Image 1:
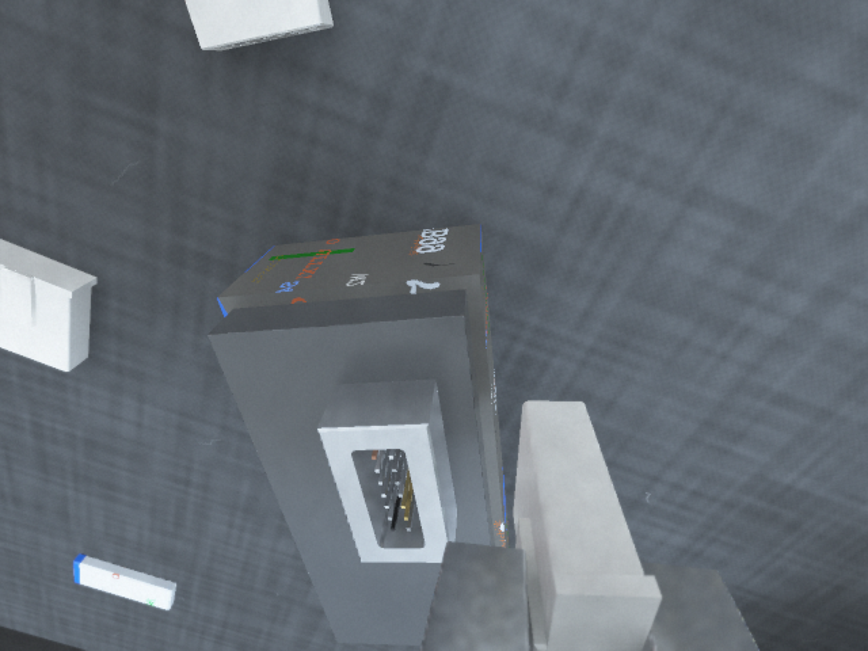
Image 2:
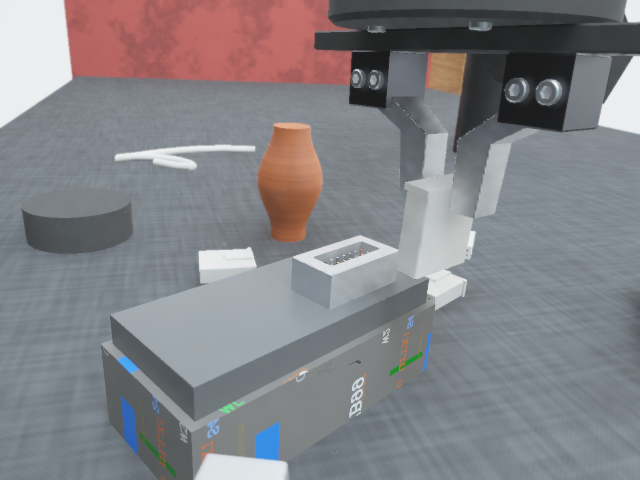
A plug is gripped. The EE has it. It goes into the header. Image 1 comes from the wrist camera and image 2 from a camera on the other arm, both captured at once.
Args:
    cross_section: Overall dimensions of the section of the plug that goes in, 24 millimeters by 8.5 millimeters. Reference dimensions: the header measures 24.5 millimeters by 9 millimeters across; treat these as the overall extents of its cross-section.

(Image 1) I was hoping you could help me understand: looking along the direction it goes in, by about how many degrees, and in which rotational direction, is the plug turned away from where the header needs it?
6° clockwise
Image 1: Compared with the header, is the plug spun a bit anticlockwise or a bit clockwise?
clockwise
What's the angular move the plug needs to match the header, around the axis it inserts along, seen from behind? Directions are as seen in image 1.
6 degrees counterclockwise
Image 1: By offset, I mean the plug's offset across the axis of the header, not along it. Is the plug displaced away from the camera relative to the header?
No
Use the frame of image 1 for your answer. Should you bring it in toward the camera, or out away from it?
Out away from it
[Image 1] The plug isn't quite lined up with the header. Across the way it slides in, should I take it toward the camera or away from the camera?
away
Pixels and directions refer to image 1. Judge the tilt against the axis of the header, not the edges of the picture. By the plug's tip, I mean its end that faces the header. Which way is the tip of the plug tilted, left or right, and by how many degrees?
Left, 3 degrees
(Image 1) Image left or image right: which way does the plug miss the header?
Image right
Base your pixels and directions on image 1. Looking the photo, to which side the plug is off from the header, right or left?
Right
